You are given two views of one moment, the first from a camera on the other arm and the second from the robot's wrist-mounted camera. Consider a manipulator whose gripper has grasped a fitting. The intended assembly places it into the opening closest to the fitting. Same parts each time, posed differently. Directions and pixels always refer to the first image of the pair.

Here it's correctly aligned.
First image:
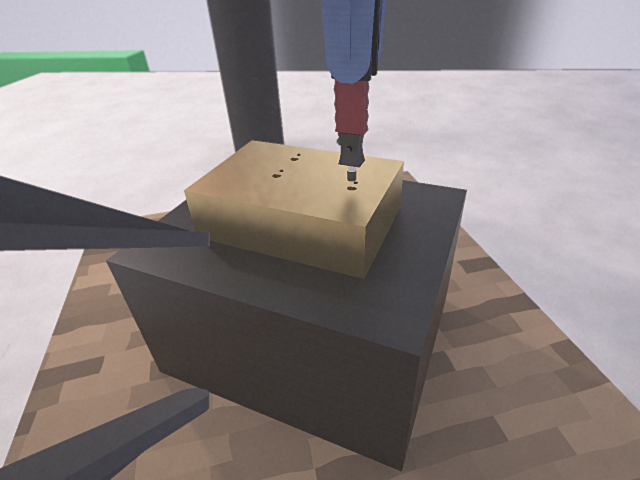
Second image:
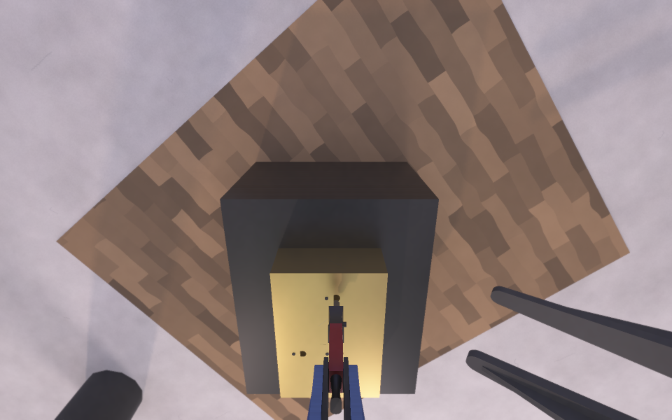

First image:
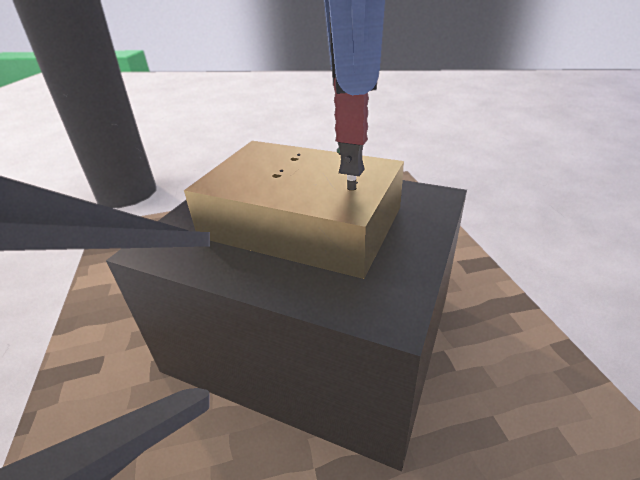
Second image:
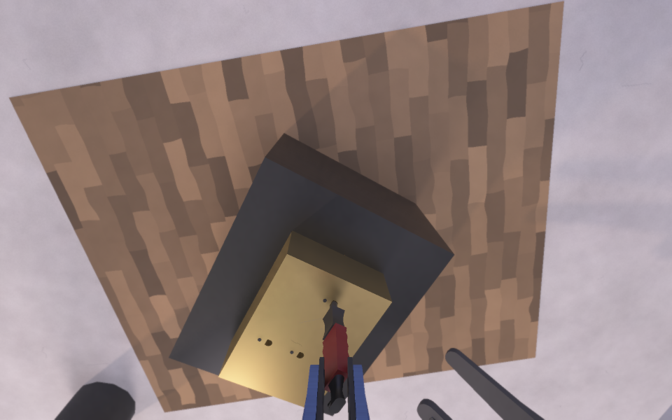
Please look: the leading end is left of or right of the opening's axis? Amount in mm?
0.1 mm left
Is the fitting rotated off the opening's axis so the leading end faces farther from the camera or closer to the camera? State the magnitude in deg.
0.1° closer
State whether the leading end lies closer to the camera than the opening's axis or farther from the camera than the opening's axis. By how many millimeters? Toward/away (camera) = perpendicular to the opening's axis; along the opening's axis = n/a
0.0 mm
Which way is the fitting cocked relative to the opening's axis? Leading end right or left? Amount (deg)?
0.0°
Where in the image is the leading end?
[351, 187]

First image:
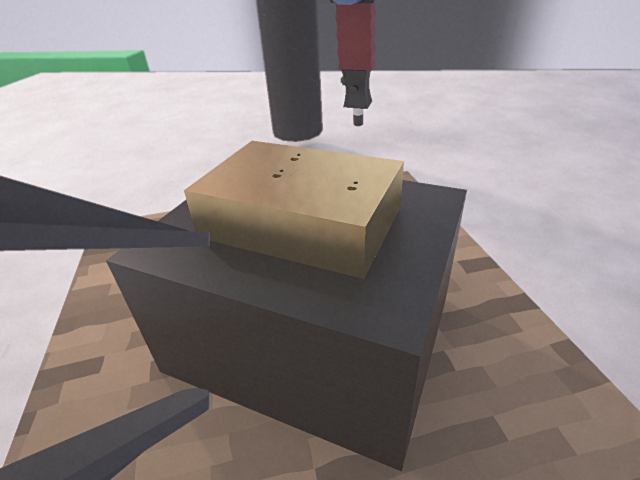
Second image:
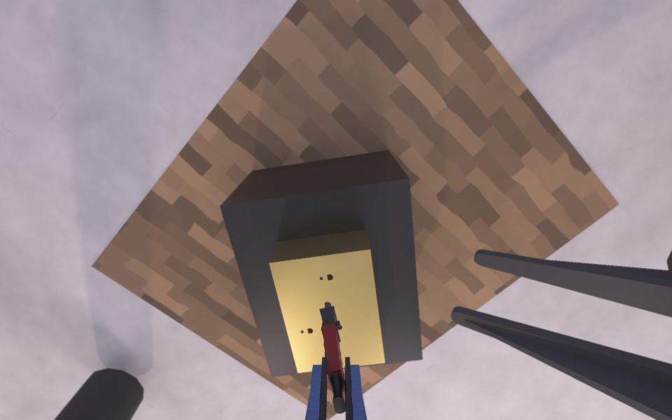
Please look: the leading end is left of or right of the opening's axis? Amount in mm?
2.7 mm right
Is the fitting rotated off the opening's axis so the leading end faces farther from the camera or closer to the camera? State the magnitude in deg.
5.5° farther
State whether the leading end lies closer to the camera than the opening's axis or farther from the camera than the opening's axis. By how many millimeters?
0.8 mm closer
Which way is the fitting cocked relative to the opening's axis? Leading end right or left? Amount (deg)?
1.8° right
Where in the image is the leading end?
[358, 124]
